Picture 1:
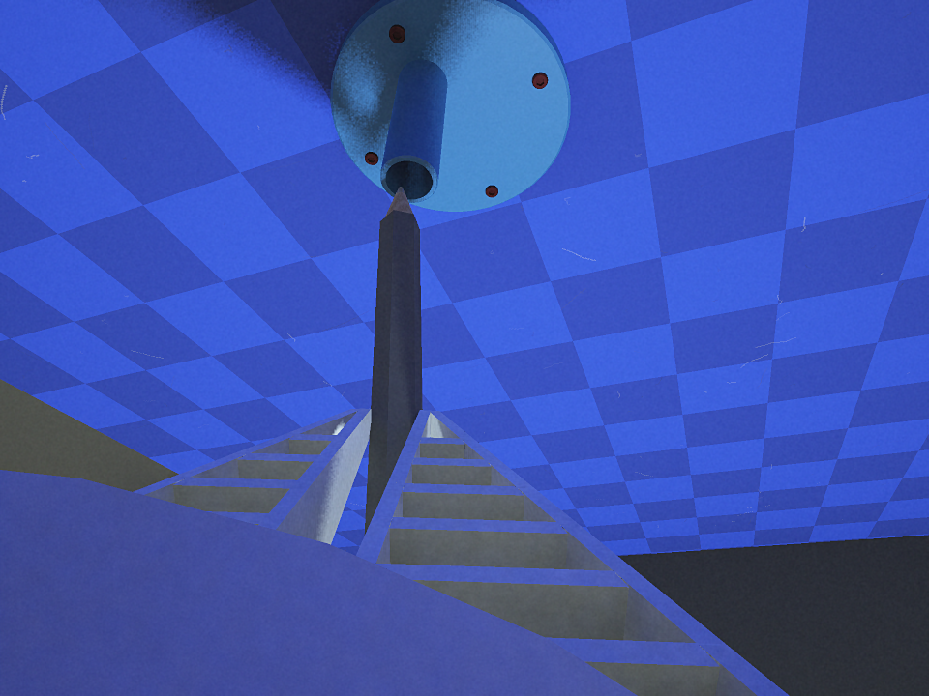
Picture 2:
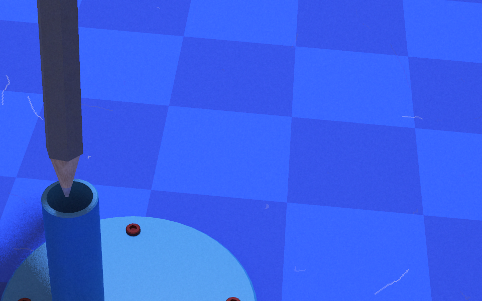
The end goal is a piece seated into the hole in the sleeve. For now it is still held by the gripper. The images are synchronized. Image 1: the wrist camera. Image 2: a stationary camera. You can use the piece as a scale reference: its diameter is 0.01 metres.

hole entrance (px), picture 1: (409, 180)
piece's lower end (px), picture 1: (400, 188)
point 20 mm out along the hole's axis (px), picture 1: (401, 233)
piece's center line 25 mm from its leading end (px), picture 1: (399, 253)
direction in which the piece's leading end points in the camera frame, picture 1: [-0.06, -0.79, 0.61]
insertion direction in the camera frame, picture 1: [0.03, -0.81, 0.58]
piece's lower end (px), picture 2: (66, 195)
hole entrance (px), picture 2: (69, 196)
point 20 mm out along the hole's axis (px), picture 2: (65, 141)
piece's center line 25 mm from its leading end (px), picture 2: (63, 118)
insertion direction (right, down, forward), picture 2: [-0.06, 0.75, 0.66]
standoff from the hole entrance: 2.3 mm
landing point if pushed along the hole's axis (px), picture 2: (67, 202)
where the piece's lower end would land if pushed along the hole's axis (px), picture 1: (401, 182)
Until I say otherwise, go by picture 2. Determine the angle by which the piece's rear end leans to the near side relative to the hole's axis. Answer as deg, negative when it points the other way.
-5.4
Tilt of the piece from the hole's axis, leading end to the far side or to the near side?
near side
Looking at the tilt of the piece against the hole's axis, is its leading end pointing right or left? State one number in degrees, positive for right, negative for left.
-1.5
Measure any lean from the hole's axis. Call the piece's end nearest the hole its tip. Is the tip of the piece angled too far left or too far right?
Too far left
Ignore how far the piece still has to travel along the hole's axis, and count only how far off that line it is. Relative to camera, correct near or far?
Far
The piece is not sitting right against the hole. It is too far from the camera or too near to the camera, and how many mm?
Too near to the camera, by 2.0 mm.
